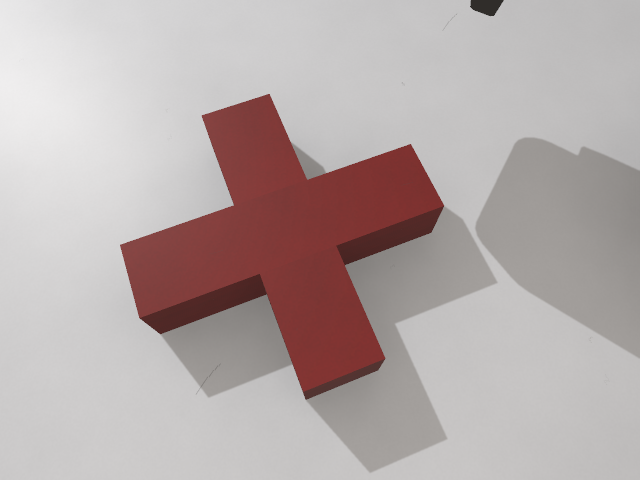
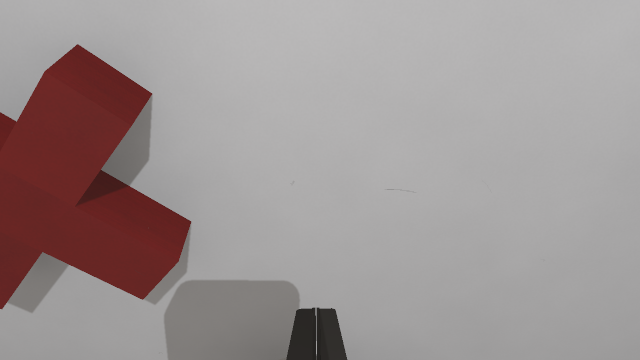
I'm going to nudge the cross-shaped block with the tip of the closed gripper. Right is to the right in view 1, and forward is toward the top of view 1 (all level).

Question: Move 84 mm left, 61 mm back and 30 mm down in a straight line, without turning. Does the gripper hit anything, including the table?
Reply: Yes
